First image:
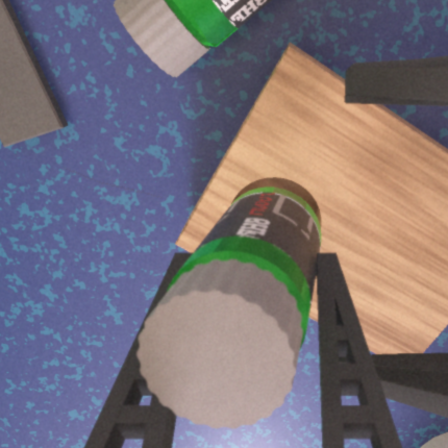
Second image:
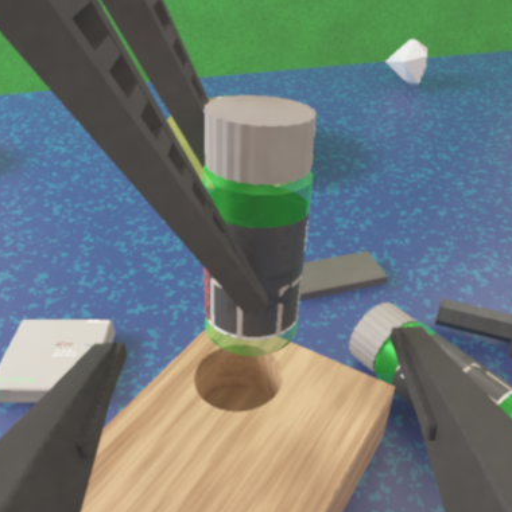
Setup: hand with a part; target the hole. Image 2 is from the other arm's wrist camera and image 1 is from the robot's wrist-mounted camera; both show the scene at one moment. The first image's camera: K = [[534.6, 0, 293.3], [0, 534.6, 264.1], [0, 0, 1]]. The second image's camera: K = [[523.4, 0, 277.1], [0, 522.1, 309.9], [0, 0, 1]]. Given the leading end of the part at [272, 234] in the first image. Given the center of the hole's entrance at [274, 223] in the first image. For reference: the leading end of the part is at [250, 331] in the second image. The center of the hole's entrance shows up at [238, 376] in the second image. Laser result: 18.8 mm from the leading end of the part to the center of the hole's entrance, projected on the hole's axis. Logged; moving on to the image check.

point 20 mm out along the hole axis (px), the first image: [272, 250]
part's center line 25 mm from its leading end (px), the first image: [255, 272]
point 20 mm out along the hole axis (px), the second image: [236, 328]
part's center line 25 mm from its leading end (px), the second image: [254, 253]
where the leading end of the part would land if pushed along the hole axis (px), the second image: [252, 376]
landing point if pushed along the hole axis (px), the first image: [274, 209]

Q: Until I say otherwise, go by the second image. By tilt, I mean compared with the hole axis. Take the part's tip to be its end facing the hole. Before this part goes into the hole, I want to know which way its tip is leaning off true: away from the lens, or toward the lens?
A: Toward the lens

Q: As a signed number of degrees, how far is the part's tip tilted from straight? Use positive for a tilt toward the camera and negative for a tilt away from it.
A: +6°

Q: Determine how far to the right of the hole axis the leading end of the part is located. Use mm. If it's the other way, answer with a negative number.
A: 4.0

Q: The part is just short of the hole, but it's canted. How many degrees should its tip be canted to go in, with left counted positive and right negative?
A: -3°

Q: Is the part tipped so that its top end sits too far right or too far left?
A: right

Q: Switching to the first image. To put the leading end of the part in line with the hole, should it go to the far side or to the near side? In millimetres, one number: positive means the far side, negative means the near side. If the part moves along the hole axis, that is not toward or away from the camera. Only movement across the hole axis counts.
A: 4.0

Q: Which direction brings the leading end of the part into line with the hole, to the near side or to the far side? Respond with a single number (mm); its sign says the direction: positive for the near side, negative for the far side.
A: -4.0
